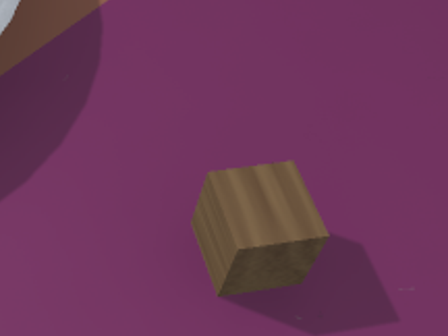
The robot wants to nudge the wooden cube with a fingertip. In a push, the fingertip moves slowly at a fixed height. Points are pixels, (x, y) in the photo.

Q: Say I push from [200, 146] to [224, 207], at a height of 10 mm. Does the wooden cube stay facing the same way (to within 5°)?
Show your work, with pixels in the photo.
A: In the photo, it goes mostly down.
The center of mass is at [255, 228].
The push's line passes left of the center of mass.
Pushing down, left of the center of mass, turns it counterclockwise.
Answer: No.
